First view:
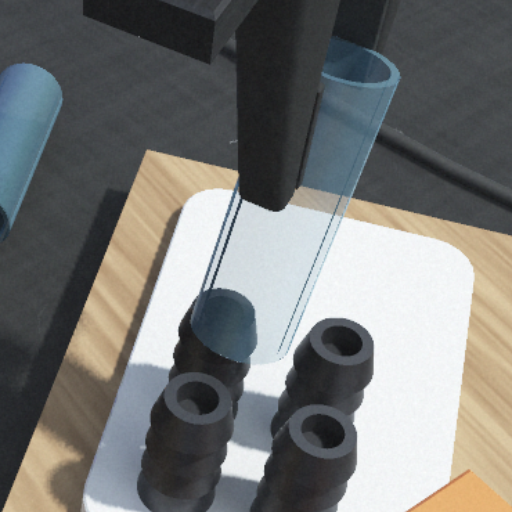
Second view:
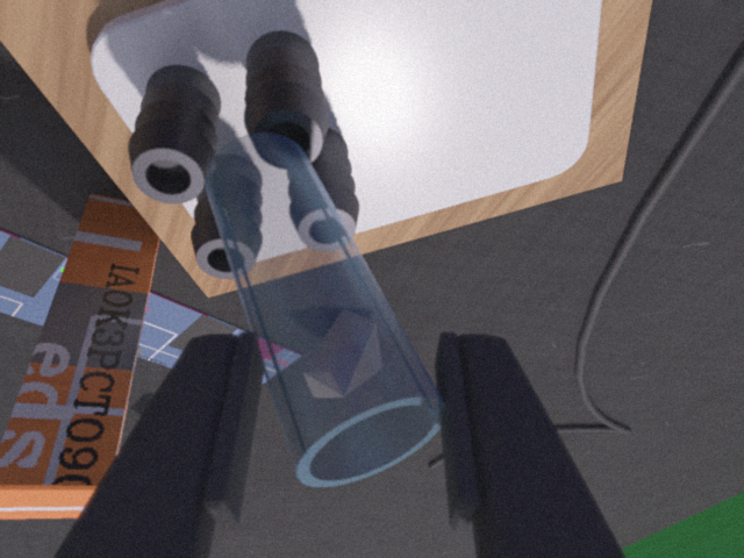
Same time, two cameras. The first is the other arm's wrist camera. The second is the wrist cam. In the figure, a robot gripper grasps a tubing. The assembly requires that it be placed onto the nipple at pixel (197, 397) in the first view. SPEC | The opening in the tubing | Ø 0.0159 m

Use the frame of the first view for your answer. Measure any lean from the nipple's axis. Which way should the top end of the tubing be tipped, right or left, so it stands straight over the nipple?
It should be tipped left.
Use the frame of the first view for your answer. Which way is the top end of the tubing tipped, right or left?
It's tipped right.
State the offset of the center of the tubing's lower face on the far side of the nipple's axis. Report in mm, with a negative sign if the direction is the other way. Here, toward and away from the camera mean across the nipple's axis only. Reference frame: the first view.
15.4
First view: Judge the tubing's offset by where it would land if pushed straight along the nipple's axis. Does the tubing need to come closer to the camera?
Yes.
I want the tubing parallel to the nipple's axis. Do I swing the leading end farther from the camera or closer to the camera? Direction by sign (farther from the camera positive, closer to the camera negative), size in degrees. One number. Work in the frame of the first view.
14
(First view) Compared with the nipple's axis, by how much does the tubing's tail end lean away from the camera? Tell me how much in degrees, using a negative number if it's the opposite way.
14
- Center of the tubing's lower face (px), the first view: (239, 333)
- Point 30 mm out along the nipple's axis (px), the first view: (226, 277)
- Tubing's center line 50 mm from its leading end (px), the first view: (334, 78)
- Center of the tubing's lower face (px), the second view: (259, 178)
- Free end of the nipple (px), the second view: (168, 177)
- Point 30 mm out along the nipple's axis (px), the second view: (142, 307)
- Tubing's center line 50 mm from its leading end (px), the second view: (364, 421)
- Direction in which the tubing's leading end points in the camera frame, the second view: [-0.39, -0.70, 0.60]
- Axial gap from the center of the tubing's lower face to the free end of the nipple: 2.4 mm
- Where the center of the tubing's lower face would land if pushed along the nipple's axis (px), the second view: (259, 170)
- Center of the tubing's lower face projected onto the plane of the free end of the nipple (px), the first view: (237, 342)
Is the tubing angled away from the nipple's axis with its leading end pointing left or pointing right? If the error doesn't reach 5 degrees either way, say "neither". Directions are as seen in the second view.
Left
